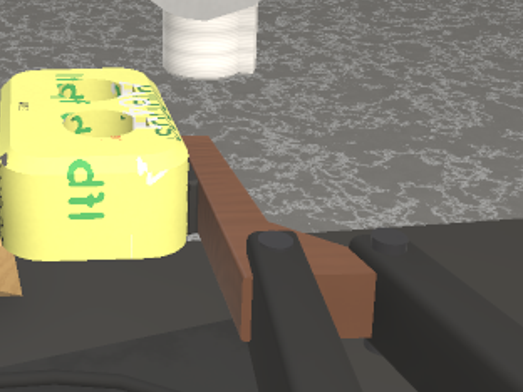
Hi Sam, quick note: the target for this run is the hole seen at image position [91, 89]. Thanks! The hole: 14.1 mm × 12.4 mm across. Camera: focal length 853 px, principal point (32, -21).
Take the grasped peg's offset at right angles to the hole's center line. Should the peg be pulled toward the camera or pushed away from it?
pushed
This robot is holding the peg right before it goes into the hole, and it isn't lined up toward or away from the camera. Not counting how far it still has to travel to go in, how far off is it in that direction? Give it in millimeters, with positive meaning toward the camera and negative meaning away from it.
+35 mm
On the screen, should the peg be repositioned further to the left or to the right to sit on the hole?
It should be repositioned further to the left.
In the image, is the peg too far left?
No
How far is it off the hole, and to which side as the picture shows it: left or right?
17 mm to the right
